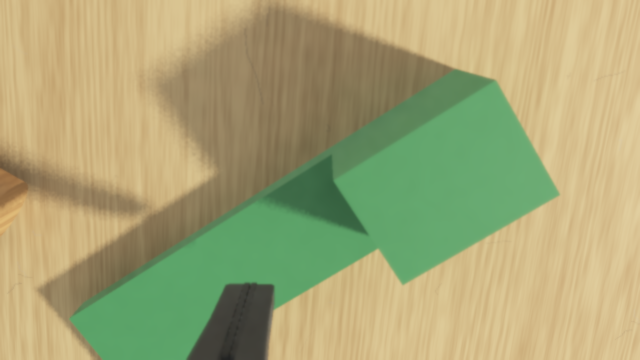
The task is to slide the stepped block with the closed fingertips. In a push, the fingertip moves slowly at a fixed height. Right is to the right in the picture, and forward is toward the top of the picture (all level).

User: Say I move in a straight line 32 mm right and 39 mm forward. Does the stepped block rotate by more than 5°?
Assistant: Yes

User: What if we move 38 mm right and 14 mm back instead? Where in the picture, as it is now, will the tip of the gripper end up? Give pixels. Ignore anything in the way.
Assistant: [402, 341]

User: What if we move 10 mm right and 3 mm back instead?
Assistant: [290, 301]

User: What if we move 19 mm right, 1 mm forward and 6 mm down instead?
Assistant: [328, 275]

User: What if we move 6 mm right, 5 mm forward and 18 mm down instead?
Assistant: [279, 247]
